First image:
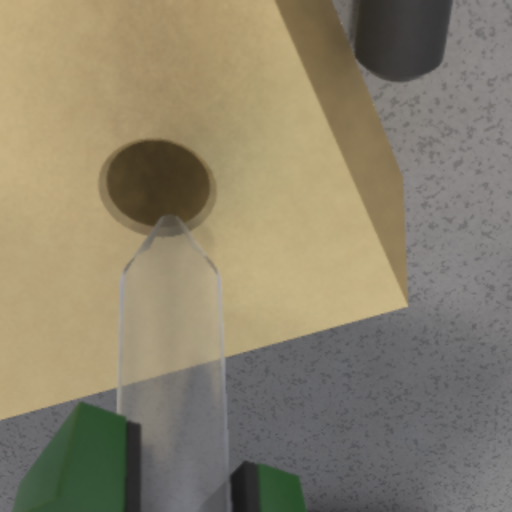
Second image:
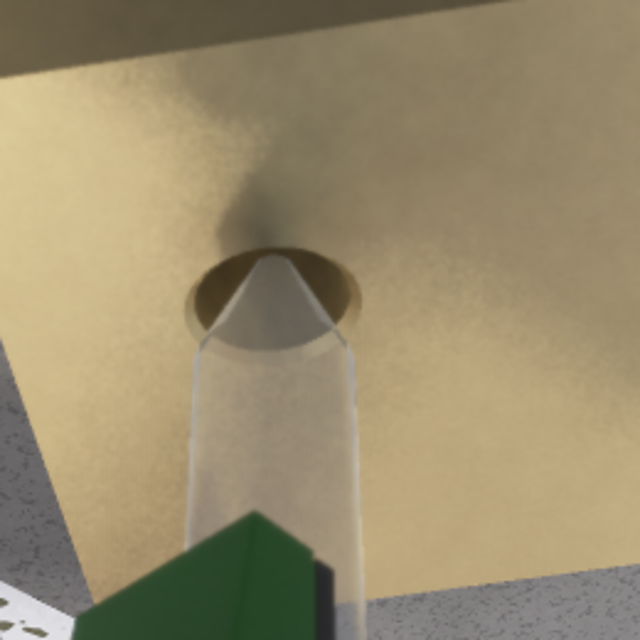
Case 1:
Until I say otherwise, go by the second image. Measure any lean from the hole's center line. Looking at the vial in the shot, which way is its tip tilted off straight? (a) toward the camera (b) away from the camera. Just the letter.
b
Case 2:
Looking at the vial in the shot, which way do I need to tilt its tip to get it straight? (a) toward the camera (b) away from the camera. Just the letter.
a
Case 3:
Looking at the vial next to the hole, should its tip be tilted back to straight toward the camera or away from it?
Its tip should be tilted back toward the camera.
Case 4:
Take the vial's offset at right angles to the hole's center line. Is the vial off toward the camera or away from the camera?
toward the camera
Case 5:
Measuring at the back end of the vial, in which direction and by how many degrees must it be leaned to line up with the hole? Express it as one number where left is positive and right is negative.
-4°
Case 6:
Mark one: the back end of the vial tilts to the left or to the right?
left
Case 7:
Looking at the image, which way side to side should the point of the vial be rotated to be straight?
Left
